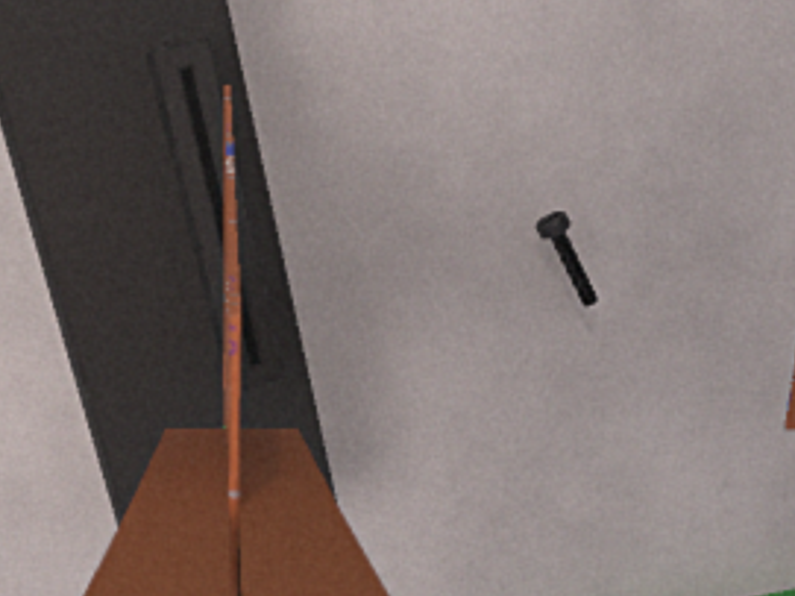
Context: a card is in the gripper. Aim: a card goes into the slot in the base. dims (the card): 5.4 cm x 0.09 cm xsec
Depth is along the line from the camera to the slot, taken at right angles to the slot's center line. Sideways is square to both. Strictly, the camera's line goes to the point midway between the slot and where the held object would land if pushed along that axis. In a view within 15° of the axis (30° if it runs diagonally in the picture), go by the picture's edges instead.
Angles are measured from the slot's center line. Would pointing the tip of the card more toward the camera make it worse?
No
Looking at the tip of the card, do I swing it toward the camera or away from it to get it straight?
Toward
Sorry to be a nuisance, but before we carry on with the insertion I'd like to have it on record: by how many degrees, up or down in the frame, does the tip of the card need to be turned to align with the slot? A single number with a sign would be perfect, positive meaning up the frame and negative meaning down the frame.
-18°
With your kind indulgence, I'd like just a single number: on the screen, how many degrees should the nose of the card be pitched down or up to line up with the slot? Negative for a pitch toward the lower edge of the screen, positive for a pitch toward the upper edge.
-18°
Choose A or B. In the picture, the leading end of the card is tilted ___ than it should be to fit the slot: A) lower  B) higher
B
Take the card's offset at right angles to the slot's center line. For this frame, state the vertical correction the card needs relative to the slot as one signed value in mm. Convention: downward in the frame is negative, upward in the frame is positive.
+3 mm
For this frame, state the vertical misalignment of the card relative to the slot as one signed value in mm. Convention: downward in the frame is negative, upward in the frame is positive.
-3 mm
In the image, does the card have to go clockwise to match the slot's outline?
No.
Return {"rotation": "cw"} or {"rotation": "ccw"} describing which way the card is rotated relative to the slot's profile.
{"rotation": "cw"}
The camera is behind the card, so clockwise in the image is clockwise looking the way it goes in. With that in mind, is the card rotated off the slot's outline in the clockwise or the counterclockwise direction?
It's rotated off in the clockwise direction.
